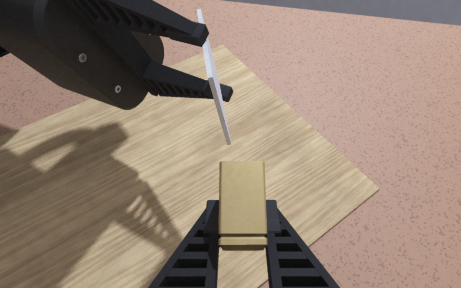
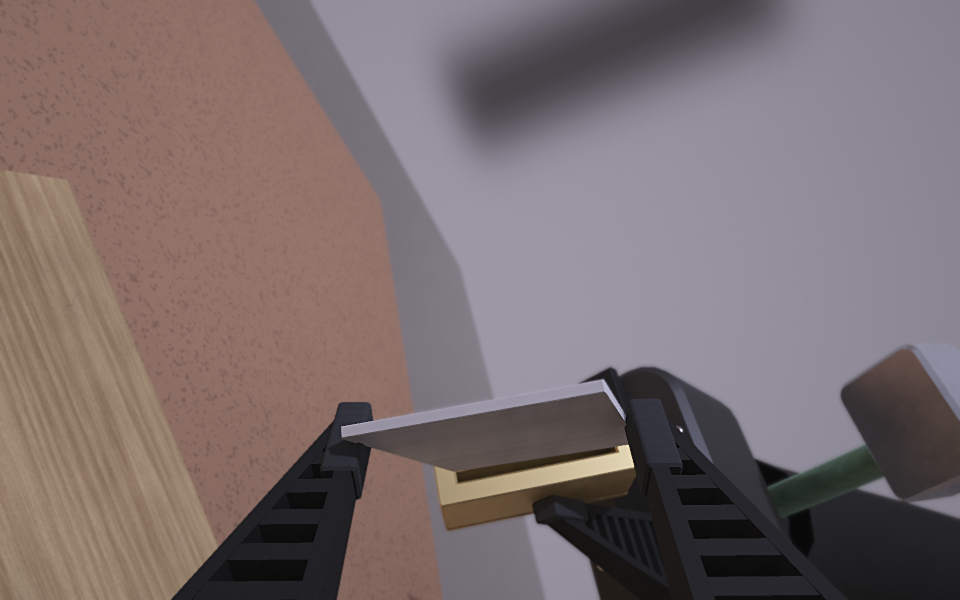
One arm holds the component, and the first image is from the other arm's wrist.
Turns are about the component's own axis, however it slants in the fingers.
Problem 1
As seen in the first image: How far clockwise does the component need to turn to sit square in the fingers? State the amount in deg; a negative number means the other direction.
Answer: -6
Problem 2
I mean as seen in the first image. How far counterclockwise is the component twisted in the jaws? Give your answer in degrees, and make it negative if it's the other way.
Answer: -6
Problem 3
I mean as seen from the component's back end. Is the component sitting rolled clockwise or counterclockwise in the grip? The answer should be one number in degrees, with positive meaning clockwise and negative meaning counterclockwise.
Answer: -6
